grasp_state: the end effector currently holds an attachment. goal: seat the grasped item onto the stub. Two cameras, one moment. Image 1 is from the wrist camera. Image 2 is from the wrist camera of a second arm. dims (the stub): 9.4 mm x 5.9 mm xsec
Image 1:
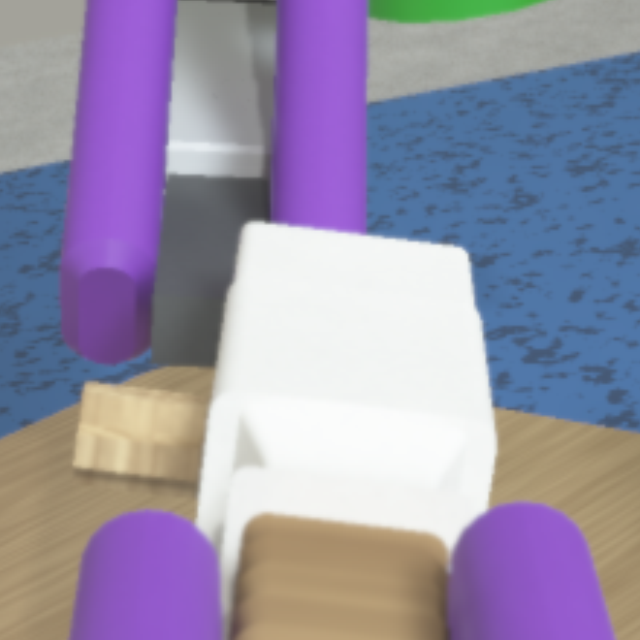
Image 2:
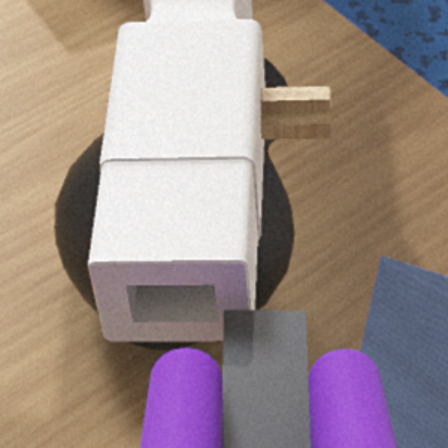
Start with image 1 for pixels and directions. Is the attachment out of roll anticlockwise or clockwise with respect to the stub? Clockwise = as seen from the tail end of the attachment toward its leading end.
Clockwise
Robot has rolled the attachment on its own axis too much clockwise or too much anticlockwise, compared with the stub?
clockwise
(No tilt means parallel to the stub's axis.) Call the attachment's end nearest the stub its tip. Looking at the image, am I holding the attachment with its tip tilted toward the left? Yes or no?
No
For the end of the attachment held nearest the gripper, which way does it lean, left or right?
left
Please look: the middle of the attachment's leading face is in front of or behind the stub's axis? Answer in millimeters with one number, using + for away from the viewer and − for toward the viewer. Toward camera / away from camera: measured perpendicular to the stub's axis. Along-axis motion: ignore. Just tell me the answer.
-1.3
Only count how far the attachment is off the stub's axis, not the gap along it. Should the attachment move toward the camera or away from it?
away
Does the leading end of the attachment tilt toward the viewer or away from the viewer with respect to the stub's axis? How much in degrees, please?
0°
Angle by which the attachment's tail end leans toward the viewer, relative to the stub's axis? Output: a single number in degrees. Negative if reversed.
0
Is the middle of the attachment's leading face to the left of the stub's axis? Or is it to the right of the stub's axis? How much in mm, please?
10.8 mm right
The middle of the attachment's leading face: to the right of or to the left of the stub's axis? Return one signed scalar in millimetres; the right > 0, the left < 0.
10.8
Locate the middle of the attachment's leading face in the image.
[344, 320]
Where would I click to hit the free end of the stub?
[210, 333]
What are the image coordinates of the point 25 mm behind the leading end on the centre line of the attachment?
[342, 431]
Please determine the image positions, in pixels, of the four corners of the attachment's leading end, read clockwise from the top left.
[242, 219], [470, 247], [444, 419], [221, 392]
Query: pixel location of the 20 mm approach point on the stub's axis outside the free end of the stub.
[205, 419]
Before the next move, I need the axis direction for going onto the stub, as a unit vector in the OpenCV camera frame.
[0.01, -0.37, 0.93]
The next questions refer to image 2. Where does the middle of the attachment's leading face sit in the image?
[172, 303]
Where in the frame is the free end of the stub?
[264, 326]
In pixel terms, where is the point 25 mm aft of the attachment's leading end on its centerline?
[186, 151]
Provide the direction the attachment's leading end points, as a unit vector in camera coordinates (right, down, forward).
[-0.06, 0.79, -0.60]
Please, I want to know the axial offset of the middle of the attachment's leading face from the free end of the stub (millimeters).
1.6
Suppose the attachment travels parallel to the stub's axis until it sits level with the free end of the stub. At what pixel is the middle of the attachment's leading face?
[172, 314]
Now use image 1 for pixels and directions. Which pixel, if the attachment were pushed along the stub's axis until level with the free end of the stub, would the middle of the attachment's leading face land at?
[344, 314]
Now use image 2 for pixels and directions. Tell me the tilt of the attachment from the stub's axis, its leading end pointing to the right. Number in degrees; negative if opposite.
-2
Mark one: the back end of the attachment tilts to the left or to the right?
right
